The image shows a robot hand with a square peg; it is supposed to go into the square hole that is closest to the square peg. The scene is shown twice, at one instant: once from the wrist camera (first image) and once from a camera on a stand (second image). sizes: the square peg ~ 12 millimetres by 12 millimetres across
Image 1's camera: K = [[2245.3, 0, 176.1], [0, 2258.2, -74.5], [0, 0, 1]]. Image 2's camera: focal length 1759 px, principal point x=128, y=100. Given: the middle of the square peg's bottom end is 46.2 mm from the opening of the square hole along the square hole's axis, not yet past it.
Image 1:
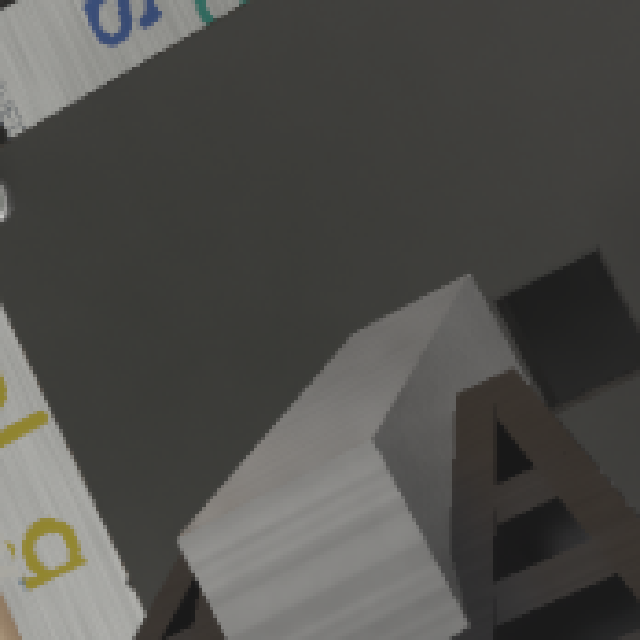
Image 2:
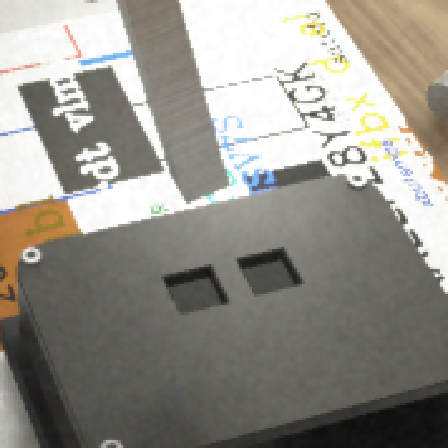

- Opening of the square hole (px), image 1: x=571, y=331
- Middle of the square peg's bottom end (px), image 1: x=443, y=363
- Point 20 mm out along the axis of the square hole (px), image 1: x=520, y=368
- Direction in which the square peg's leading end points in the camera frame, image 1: [0.19, 0.05, 0.98]
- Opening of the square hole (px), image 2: x=195, y=289
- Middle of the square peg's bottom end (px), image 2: x=199, y=180
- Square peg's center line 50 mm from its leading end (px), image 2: x=156, y=32
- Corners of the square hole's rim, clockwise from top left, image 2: x=164, y=277, x=209, y=266, x=227, y=301, x=181, y=312
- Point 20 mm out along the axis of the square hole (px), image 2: x=199, y=237
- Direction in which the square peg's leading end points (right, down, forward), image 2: [0.22, 0.71, 0.67]
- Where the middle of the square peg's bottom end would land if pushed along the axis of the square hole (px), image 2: x=191, y=305
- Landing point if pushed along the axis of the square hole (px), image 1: x=575, y=278
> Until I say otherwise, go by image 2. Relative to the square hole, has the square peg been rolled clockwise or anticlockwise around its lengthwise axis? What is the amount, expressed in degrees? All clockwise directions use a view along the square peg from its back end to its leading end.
0 deg
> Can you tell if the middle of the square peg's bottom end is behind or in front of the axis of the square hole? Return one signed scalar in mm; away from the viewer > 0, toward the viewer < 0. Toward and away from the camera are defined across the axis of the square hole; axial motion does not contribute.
-5.8
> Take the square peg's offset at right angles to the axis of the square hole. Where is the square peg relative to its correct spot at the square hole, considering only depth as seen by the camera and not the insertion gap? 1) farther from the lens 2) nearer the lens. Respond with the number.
2
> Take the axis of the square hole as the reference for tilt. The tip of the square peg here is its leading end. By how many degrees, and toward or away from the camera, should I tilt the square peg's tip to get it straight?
3 degrees, toward the camera.
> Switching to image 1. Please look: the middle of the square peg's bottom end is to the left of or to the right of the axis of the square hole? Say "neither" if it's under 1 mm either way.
neither
